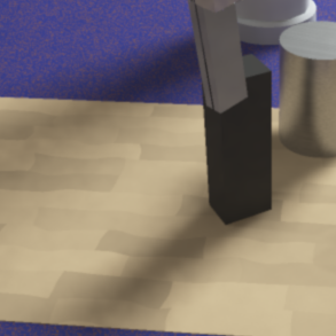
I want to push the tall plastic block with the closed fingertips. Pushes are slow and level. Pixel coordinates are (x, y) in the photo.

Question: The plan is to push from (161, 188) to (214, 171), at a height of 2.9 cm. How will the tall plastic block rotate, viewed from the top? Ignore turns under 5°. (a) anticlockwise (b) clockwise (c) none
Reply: b
